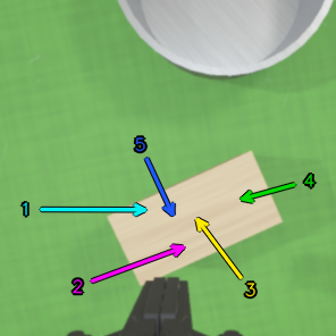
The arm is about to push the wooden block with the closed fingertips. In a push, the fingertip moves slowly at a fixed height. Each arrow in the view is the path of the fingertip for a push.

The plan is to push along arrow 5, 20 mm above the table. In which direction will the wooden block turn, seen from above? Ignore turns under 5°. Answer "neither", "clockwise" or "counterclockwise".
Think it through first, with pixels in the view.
The push goes from (146, 159) to (172, 214).
In the view, it goes mostly down.
The center of mass is at (194, 213).
The push's line passes left of the center of mass.
Pushing down, left of the center of mass, turns it counterclockwise.
Answer: counterclockwise
